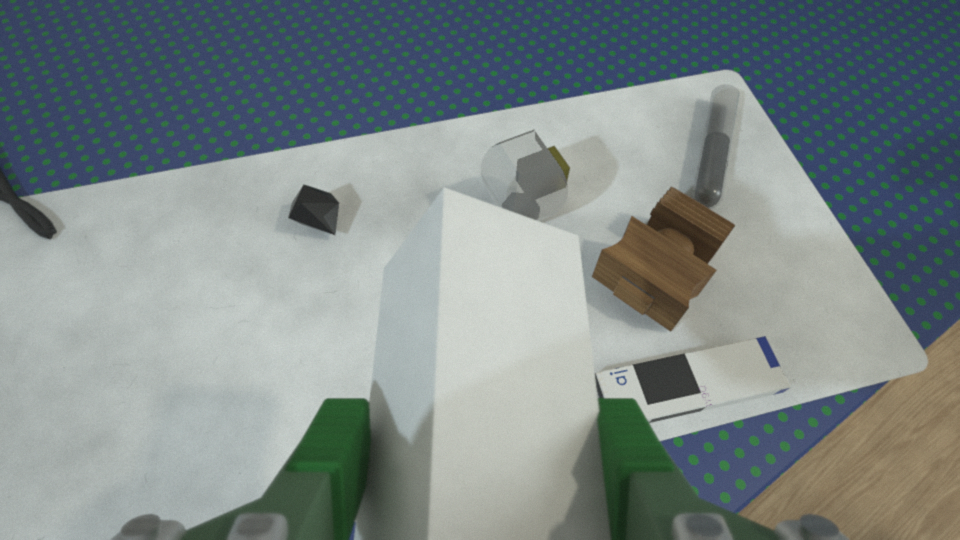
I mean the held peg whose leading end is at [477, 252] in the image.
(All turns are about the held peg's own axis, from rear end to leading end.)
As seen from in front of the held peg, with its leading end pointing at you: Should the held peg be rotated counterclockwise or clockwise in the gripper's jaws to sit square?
clockwise
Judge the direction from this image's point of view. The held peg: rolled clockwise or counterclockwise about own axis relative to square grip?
clockwise
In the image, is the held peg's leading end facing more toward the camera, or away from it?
away
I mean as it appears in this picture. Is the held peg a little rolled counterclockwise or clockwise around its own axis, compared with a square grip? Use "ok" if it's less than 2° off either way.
clockwise
